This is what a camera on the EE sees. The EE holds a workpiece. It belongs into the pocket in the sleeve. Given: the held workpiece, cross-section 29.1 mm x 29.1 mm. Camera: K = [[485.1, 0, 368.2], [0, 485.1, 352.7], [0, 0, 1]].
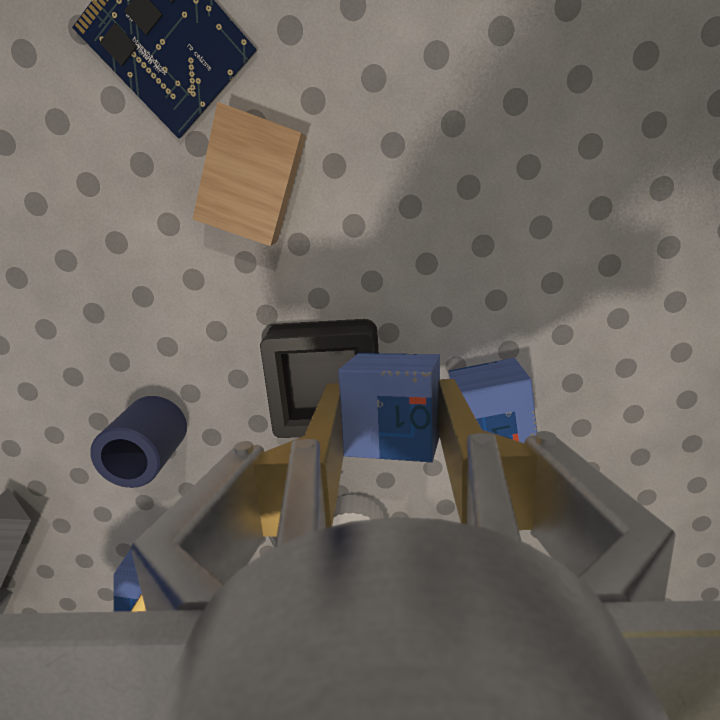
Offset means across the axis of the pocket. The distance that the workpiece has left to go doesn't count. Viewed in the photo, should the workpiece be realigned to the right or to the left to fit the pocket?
Left
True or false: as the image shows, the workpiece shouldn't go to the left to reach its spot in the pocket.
False
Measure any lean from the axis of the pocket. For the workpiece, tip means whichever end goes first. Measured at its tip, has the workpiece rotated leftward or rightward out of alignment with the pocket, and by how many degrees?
Rightward, 14°
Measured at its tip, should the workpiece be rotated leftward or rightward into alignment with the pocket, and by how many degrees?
Leftward, 14°
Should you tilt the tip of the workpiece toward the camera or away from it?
toward
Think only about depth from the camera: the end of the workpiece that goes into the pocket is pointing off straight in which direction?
Away from the camera
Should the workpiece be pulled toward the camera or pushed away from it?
pushed
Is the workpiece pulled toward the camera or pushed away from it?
pulled
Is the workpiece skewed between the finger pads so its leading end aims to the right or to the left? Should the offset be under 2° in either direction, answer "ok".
right
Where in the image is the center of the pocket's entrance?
x=320, y=388
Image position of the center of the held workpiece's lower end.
x=399, y=392
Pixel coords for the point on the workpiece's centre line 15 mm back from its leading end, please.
x=391, y=406
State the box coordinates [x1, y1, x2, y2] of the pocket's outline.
[279, 351, 359, 422]
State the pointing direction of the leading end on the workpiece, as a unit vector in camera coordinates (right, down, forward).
[0.24, -0.22, 0.95]
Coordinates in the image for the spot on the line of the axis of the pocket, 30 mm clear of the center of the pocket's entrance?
x=311, y=422
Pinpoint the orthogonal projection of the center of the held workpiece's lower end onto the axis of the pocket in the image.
x=313, y=415
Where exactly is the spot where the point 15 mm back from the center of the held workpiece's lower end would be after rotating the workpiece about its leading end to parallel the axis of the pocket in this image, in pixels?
x=401, y=411
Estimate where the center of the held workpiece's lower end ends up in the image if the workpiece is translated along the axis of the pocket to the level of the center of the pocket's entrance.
x=396, y=367
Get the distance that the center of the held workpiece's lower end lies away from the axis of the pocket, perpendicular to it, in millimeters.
33
